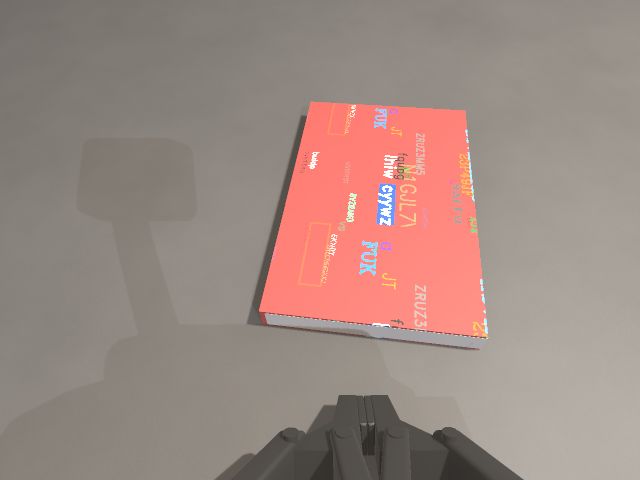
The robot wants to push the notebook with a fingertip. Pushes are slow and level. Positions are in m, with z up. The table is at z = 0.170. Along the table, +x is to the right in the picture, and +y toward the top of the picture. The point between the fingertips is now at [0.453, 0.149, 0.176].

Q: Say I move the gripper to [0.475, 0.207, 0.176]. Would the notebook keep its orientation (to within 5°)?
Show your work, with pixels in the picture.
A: The push goes from [363, 410] to [408, 266].
In the picture, it goes mostly up.
The center of mass is at [379, 201].
The push's line passes right of the center of mass.
Pushing up, right of the center of mass, turns it counterclockwise.
Answer: No
